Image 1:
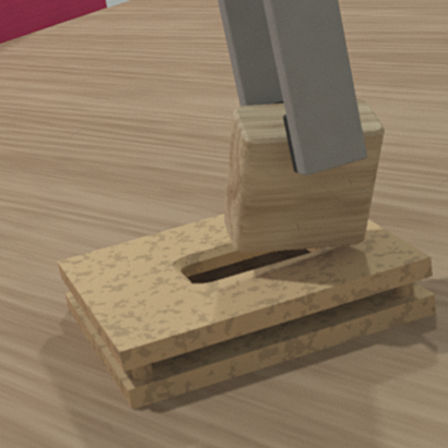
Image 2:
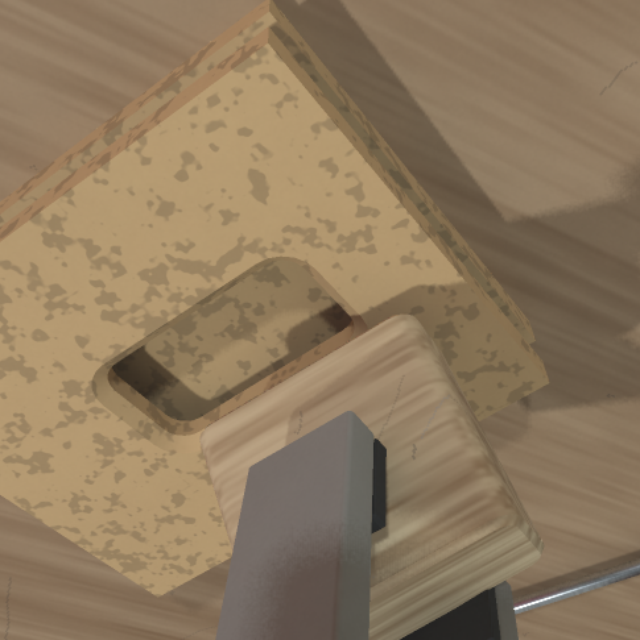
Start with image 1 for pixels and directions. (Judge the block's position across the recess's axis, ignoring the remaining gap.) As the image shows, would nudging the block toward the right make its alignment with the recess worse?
Yes
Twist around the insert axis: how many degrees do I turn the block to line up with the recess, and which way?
9°, counterclockwise
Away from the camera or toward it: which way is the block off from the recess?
toward
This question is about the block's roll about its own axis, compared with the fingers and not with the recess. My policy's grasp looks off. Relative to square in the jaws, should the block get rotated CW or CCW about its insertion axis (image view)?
CCW
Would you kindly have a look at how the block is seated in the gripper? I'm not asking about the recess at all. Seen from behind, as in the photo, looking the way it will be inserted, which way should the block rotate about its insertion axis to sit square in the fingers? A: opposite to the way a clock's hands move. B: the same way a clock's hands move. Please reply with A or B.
A
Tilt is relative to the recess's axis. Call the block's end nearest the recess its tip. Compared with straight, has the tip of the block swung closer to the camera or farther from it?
farther
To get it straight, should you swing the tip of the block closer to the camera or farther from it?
closer
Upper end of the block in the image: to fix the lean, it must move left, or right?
left
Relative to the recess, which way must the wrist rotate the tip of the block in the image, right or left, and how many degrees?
Right, 12 degrees
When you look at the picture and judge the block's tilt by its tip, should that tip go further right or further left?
The tip should go further right.
